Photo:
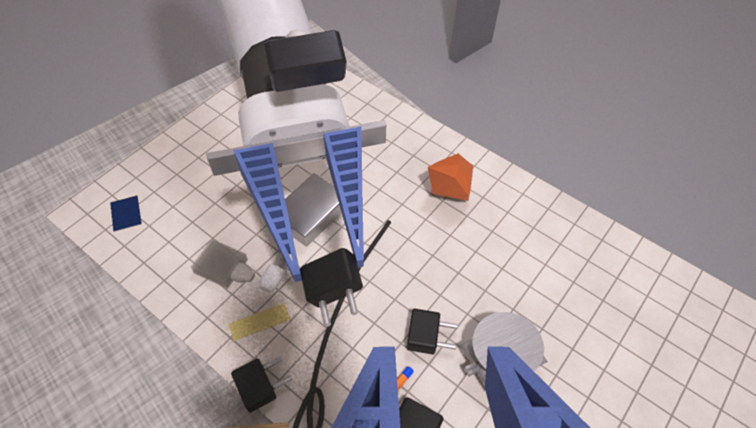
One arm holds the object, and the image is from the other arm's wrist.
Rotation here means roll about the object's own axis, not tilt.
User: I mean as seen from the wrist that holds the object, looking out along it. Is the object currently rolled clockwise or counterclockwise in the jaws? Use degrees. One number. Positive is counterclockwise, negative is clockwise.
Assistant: -24
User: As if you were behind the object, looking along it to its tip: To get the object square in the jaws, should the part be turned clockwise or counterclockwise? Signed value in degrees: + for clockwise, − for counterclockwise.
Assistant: -24
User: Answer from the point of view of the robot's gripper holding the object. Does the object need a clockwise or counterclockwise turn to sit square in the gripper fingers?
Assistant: counterclockwise
